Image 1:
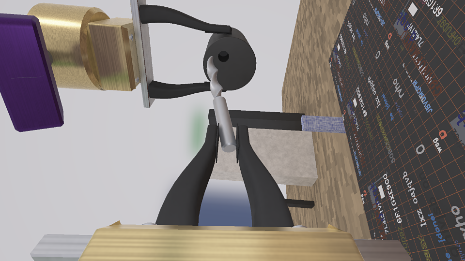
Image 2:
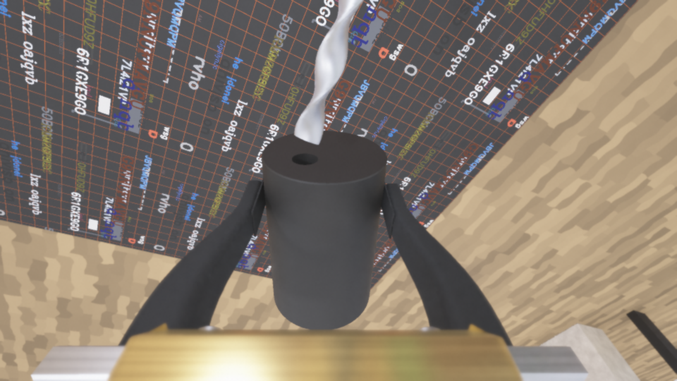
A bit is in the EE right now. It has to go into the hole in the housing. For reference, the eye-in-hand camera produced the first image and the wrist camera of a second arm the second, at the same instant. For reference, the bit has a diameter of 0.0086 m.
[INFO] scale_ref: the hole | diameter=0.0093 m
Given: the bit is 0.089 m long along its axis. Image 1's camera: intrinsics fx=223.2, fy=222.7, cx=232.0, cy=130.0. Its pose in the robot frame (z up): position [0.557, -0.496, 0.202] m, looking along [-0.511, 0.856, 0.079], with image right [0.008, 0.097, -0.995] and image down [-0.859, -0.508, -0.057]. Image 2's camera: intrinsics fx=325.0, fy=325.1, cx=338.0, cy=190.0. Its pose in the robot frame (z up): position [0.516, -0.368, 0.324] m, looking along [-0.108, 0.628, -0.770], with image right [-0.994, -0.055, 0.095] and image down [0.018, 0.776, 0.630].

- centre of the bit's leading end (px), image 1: [210, 60]
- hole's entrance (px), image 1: [223, 56]
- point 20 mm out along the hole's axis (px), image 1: [223, 62]
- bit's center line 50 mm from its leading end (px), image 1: [219, 101]
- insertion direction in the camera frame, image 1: [-0.04, -0.51, 0.86]
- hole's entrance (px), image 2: [305, 159]
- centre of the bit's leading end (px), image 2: [306, 139]
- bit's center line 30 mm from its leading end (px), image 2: [338, 37]
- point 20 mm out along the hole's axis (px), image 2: [304, 102]
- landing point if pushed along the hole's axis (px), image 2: [306, 173]
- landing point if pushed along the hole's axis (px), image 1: [210, 57]
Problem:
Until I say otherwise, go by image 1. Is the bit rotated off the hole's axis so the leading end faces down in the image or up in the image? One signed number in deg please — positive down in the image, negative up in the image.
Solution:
-18
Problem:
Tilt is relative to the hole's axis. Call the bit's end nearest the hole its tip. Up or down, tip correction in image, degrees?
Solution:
Down 18°
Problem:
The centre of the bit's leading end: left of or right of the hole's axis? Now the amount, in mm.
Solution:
left, 10.6 mm
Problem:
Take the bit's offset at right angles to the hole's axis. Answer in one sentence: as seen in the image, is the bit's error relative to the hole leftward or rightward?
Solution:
Its error is leftward.
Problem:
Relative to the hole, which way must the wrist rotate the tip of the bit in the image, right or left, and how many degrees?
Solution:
Right, 8 degrees
